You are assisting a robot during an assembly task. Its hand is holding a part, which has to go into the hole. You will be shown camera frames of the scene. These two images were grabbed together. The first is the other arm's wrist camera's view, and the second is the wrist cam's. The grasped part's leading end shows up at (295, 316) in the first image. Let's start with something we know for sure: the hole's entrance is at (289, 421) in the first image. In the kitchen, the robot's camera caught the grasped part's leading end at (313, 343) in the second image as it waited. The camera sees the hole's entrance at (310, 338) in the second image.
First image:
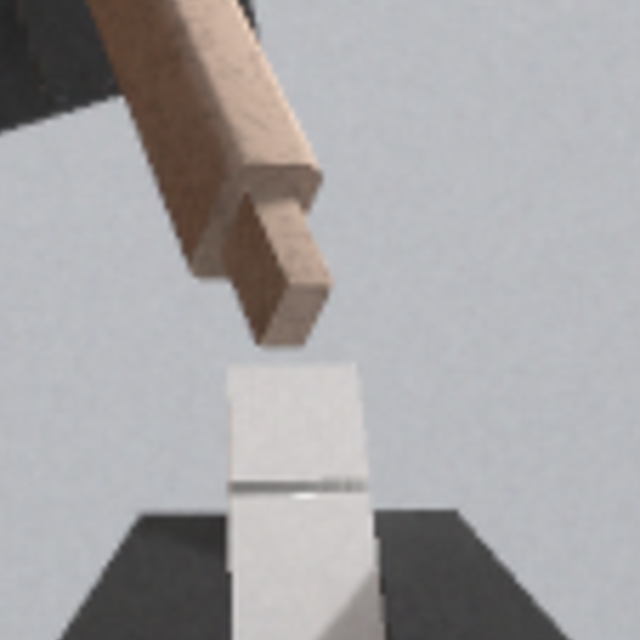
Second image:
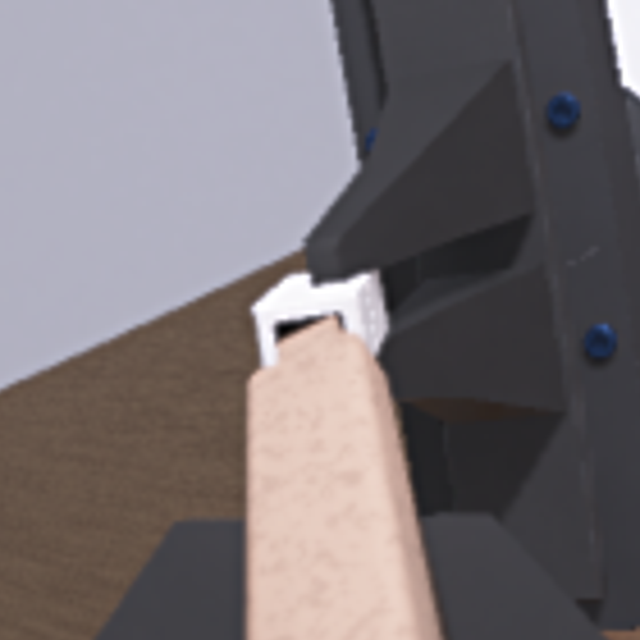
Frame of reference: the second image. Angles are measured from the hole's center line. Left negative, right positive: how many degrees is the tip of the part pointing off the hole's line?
-10°
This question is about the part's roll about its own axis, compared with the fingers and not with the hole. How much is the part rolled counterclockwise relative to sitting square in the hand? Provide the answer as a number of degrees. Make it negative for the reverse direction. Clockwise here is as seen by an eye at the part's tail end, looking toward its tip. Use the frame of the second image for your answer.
+28
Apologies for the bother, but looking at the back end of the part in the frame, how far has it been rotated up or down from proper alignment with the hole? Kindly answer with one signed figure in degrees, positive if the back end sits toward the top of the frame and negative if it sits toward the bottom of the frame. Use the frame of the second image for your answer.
-14°
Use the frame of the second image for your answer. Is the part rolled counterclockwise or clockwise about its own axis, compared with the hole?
counterclockwise
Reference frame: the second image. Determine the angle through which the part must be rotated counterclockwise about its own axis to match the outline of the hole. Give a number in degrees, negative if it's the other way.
-17
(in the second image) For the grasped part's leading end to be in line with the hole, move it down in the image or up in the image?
down
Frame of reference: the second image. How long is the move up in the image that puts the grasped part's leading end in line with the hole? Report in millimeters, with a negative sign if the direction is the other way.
-1
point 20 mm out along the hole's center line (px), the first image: (277, 222)
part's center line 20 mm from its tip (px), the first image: (210, 119)
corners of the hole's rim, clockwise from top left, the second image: (274, 323), (341, 313), (347, 353), (280, 363)
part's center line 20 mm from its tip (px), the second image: (323, 448)
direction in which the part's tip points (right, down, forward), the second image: [0.00, -0.22, 0.98]
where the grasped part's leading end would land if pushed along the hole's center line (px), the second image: (323, 329)
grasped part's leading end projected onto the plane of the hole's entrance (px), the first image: (301, 405)
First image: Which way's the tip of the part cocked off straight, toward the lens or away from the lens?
Away
